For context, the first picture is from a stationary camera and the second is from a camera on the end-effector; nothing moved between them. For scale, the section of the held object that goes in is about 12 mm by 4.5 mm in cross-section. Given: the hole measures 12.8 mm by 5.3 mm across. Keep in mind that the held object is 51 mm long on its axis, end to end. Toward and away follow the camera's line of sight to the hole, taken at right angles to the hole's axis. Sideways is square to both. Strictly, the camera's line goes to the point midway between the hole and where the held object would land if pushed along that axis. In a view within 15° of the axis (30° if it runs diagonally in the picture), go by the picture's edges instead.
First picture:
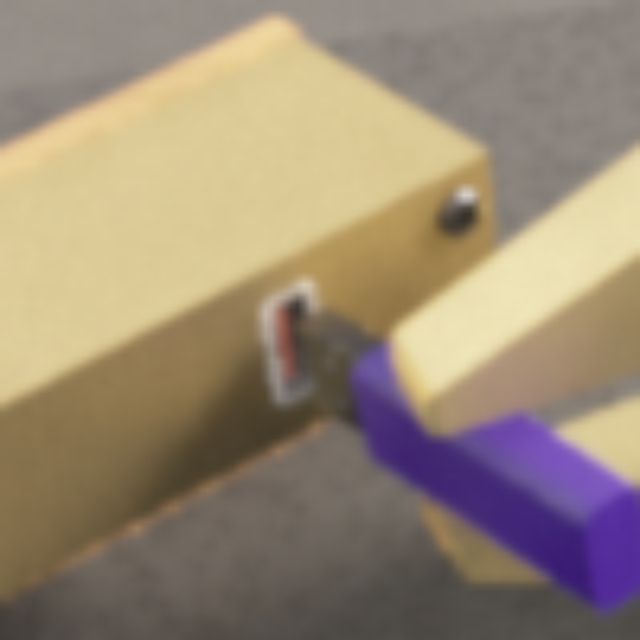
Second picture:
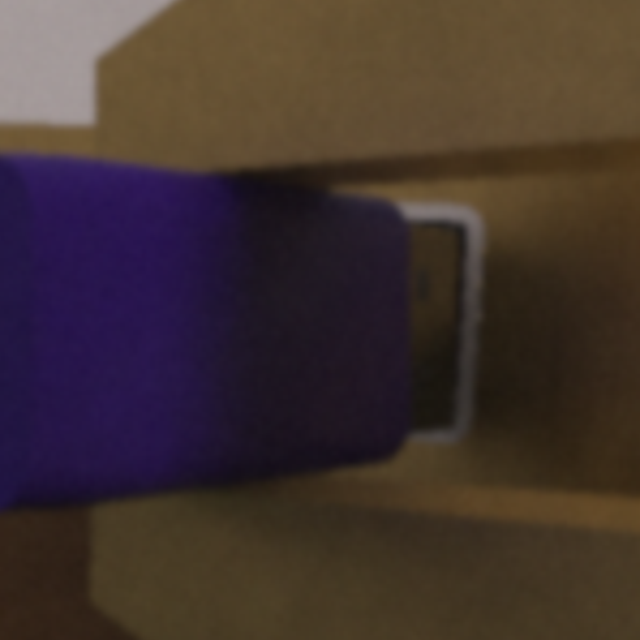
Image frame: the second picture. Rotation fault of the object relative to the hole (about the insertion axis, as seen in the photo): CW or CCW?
CCW

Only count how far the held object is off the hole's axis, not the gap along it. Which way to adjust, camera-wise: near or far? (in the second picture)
Far.

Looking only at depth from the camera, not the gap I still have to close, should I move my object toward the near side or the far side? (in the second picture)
Toward the far side.
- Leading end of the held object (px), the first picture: [320, 353]
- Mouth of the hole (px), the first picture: [294, 344]
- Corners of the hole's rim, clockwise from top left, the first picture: [269, 307], [306, 288], [319, 379], [282, 399]
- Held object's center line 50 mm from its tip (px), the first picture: [610, 543]
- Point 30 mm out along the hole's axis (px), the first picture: [460, 455]
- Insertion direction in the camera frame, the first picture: [-0.65, -0.47, 0.60]
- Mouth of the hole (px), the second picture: [422, 322]
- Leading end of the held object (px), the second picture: [422, 330]
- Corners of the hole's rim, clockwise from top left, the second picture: [389, 217], [469, 221], [456, 428], [376, 420]
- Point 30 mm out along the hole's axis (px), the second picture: [195, 320]
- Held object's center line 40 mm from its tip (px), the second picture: [88, 331]
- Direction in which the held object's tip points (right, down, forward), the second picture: [0.52, 0.01, 0.85]
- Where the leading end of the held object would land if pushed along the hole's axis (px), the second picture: [441, 330]
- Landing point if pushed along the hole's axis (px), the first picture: [303, 342]

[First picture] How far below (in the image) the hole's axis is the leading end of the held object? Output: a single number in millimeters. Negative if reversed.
-0.8

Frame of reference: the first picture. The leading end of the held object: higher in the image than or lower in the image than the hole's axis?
Higher
